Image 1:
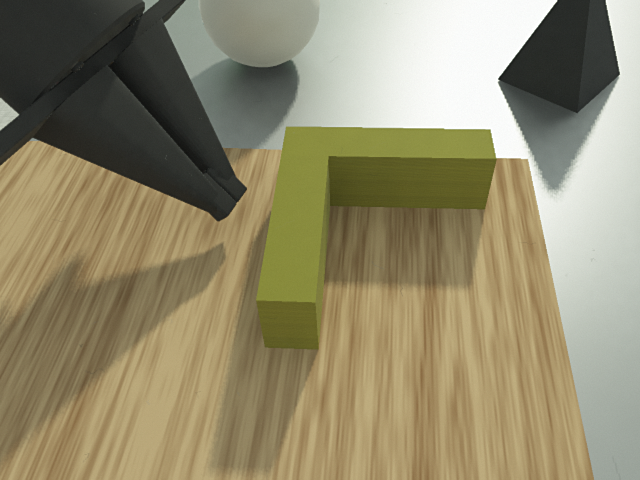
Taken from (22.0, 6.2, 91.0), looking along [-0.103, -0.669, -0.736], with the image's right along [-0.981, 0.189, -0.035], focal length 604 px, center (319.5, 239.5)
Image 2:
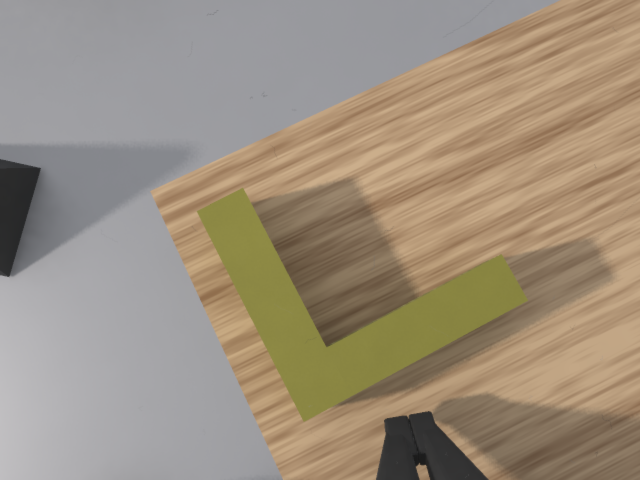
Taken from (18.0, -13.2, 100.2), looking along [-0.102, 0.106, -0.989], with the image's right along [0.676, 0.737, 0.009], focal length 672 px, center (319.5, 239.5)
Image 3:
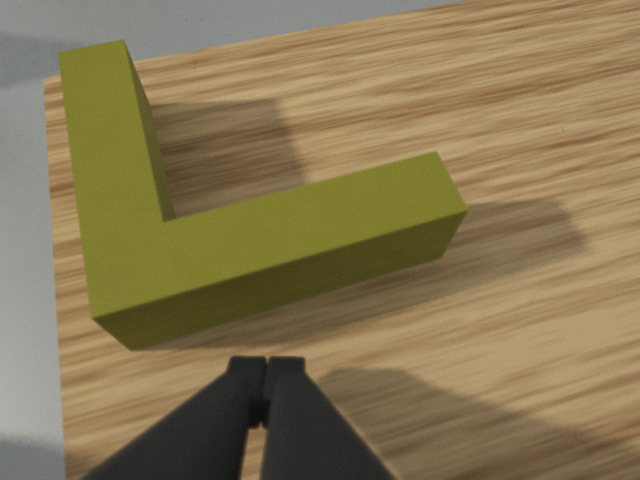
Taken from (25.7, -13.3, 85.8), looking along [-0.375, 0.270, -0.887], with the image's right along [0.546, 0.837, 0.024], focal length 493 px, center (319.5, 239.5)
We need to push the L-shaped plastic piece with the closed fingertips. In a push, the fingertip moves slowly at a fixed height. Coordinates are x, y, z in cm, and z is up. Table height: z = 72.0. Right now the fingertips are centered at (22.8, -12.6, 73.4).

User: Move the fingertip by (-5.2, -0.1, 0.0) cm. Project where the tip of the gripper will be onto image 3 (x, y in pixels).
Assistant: (171, 219)

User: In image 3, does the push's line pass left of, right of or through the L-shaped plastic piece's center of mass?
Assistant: Left of it

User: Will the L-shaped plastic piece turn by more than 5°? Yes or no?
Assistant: Yes
